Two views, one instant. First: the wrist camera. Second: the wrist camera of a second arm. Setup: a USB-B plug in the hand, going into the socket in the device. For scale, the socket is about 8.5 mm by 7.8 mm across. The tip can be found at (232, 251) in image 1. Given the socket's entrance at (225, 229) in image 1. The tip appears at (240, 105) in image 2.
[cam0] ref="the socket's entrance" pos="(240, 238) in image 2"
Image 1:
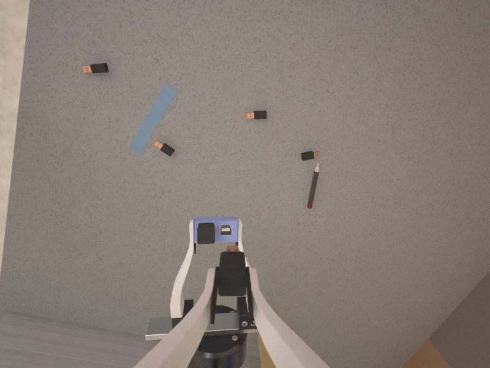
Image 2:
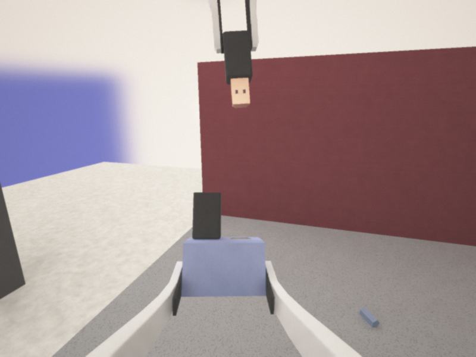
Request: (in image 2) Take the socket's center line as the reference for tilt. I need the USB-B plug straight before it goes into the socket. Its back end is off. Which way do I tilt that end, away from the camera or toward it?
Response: Away from the camera.
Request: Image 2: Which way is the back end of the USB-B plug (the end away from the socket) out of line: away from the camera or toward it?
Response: Toward it
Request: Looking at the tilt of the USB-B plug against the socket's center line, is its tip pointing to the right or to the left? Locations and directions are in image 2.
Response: right
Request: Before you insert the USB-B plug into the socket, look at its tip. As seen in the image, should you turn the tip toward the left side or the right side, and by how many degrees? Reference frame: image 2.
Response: The left side, 4 degrees
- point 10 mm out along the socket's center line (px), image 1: (226, 232)
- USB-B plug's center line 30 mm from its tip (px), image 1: (232, 281)
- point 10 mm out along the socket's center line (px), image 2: (240, 215)
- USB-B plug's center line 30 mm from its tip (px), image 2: (236, 41)
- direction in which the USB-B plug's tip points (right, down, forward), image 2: [0.07, 1.00, 0.04]
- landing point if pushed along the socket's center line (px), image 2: (240, 238)
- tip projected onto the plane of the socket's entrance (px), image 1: (225, 231)
